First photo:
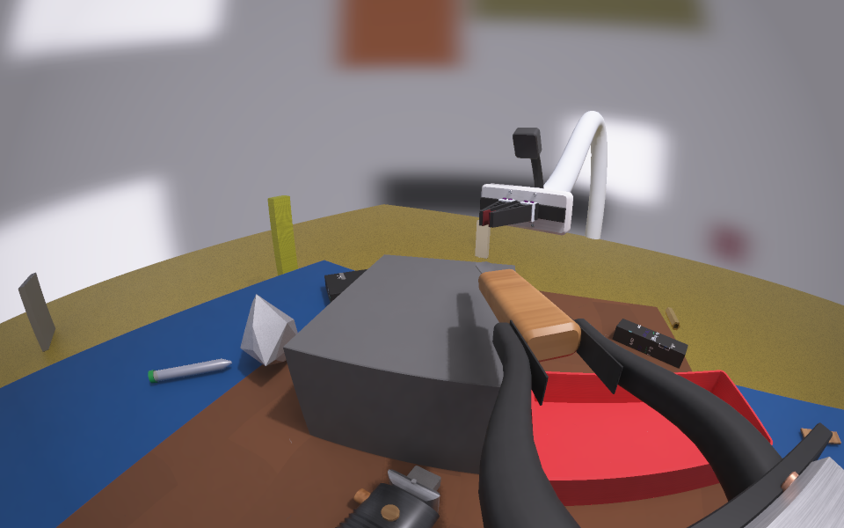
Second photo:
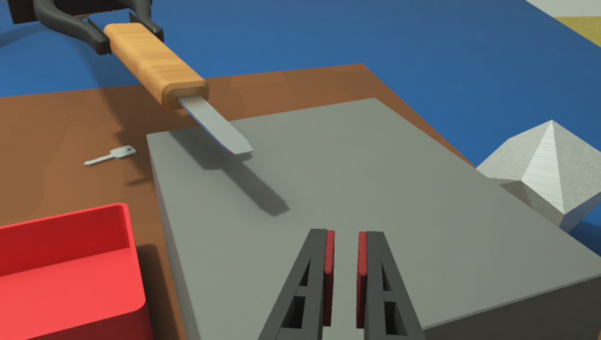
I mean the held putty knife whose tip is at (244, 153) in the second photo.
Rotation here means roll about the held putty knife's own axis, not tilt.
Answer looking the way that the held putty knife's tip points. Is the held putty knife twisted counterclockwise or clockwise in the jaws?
counterclockwise

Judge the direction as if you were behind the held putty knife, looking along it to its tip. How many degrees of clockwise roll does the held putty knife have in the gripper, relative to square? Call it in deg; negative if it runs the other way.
-7

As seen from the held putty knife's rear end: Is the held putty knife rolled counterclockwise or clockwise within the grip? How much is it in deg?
counterclockwise, 7°
